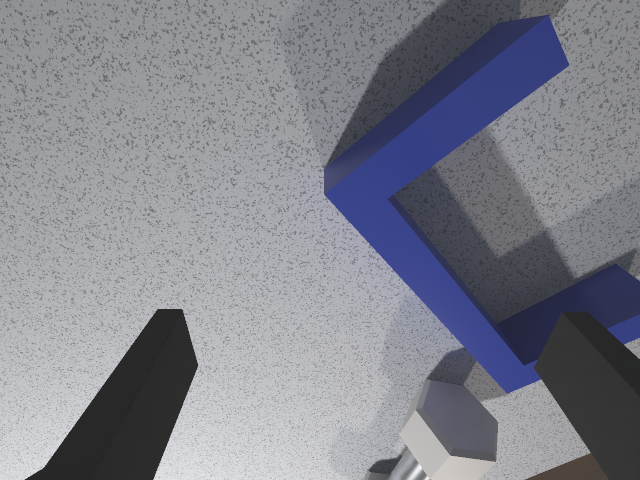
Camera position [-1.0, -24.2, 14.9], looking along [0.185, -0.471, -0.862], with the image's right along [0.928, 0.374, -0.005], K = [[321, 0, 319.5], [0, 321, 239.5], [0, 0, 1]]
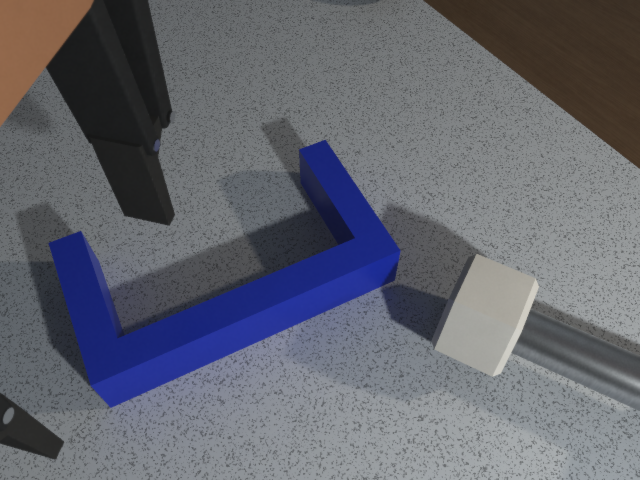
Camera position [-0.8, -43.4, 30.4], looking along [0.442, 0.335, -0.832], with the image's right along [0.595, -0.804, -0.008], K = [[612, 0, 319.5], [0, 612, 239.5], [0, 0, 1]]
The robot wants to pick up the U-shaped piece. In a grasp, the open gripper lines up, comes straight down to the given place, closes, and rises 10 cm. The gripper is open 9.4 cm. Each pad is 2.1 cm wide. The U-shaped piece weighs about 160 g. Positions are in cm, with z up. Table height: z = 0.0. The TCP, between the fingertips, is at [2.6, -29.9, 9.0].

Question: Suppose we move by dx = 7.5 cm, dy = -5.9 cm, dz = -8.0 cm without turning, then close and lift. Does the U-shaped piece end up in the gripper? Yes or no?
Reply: No

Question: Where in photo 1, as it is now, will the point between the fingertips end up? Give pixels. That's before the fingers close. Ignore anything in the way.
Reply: [419, 334]

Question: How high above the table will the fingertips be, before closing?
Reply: 1.0 cm
